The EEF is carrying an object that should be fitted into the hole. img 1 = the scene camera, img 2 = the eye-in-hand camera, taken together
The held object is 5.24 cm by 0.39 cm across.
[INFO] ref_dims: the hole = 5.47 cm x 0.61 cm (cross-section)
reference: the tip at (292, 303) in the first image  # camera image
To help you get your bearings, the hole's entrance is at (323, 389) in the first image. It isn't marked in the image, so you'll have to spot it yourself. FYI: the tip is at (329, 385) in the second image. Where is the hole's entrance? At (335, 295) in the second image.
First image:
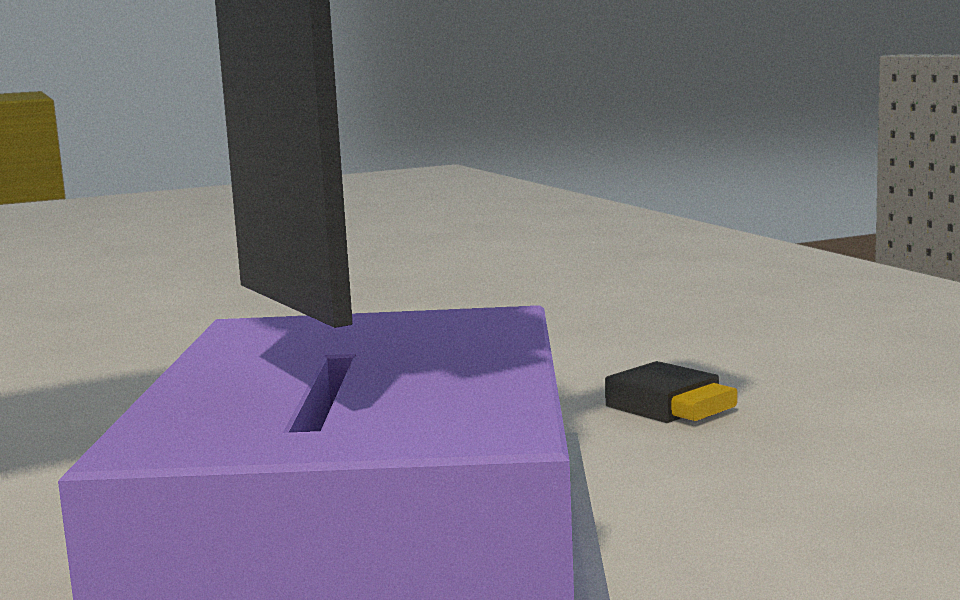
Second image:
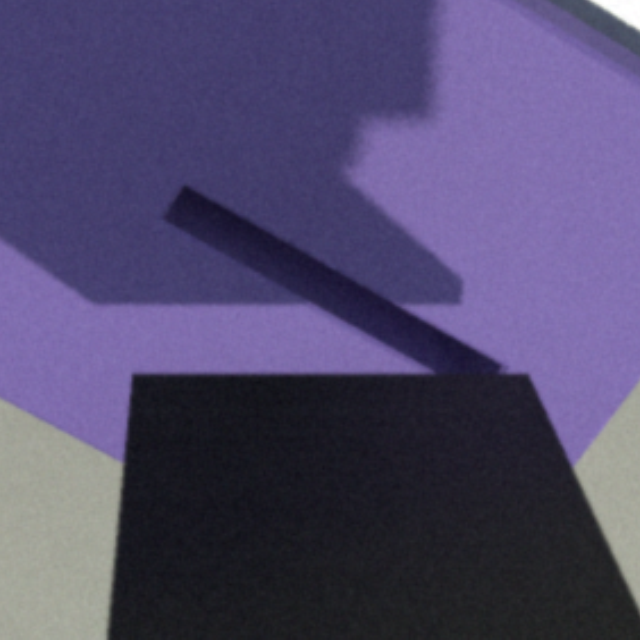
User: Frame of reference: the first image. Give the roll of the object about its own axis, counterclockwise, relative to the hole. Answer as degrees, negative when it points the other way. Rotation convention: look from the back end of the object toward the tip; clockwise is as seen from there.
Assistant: 31
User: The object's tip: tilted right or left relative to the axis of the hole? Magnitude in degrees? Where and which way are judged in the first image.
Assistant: 0°
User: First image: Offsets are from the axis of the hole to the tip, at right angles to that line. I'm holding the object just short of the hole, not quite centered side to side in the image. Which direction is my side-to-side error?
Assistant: Leftward.
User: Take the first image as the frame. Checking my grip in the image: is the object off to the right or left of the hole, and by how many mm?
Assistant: Left, 5.1 mm
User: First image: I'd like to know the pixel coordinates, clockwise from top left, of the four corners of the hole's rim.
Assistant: (326, 355), (353, 354), (319, 430), (286, 431)
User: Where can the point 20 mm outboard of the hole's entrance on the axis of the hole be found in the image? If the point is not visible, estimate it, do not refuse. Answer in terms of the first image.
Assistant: (316, 296)
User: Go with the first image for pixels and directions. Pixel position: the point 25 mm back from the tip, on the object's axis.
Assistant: (282, 183)
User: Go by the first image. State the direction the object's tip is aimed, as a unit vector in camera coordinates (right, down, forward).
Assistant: [0.05, 0.98, 0.21]
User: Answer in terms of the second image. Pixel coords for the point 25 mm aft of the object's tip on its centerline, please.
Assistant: (348, 489)
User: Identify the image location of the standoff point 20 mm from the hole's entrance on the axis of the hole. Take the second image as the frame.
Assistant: (349, 359)
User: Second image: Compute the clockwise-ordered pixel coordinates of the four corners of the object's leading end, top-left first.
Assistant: (132, 372), (528, 372), (526, 398), (132, 398)
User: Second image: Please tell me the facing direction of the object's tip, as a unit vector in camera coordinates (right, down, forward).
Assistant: [0.00, -0.28, 0.96]
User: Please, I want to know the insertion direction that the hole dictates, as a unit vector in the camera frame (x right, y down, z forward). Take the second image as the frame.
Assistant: [0.00, -0.28, 0.96]
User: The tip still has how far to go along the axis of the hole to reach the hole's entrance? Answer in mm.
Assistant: 18.7 mm
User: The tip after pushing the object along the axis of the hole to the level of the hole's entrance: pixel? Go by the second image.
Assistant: (318, 324)
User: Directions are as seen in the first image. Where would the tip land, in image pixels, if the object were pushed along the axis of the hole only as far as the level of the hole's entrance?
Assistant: (299, 390)
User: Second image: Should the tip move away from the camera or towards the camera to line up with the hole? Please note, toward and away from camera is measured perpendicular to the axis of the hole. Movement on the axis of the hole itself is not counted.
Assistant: towards
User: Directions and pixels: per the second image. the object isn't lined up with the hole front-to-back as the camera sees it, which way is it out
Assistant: back, away from the camera
